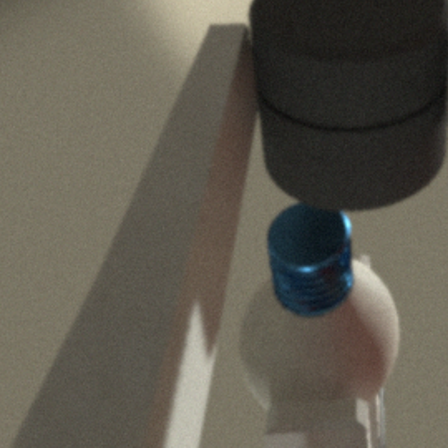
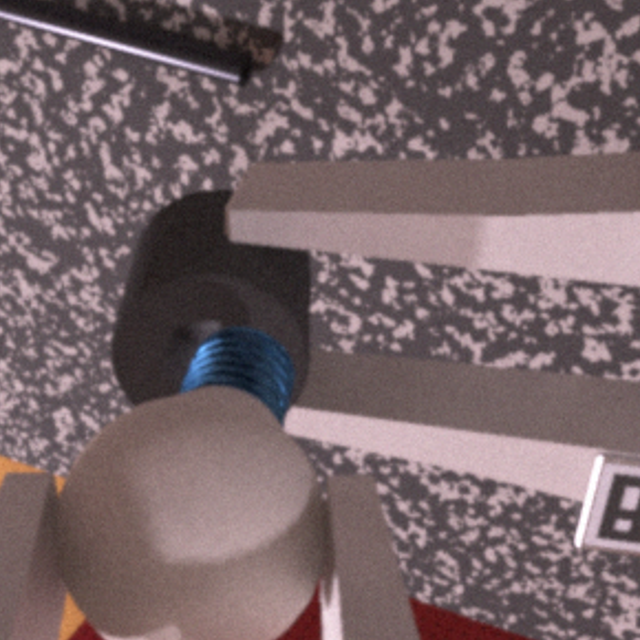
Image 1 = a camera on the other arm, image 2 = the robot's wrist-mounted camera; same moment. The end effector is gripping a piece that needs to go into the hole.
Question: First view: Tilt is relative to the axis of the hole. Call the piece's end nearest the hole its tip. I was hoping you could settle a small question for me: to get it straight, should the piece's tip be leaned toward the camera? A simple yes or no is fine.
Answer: No
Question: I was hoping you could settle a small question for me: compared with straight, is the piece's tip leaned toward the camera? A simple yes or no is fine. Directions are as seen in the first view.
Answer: Yes
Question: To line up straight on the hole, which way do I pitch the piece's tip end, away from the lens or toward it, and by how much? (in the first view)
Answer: Away from the lens, 7°
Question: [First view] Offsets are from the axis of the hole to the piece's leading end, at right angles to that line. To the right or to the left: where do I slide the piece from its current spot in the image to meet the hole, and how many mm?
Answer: To the right, 7.2 mm
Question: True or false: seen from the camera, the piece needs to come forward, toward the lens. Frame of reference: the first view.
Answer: False
